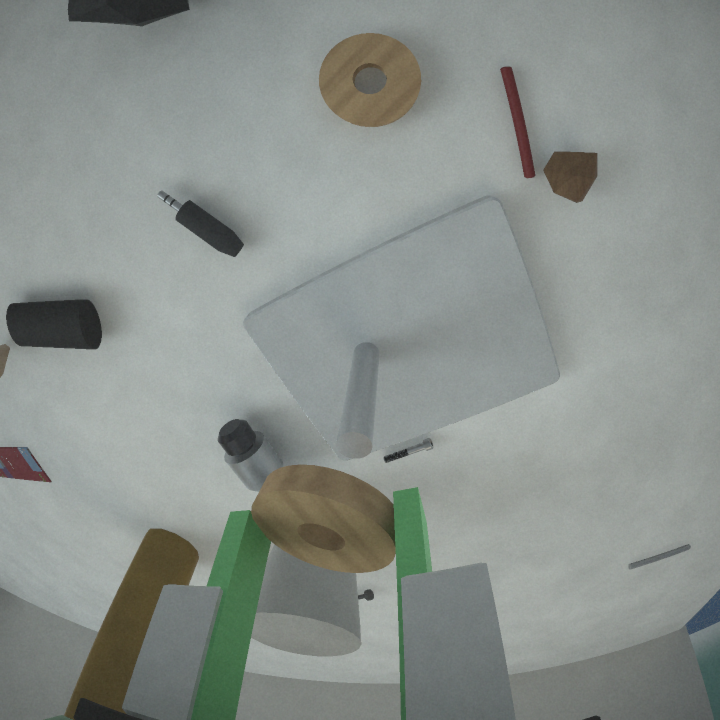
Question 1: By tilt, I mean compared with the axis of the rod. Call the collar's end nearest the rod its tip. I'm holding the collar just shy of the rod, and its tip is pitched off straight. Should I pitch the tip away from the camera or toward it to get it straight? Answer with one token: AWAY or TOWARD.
AWAY
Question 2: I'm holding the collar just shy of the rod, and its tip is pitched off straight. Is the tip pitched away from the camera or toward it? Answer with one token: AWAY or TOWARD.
TOWARD
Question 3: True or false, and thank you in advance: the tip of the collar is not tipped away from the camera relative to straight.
True
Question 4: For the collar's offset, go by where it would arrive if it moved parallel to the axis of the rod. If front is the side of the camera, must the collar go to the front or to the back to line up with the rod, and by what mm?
To the back, 3.1 mm.
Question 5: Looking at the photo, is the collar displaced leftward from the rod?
Yes
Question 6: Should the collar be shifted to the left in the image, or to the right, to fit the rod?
It should be shifted to the right.
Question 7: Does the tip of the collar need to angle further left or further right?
Further left
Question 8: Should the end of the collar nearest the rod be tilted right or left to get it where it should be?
left
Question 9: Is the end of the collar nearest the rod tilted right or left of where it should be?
right
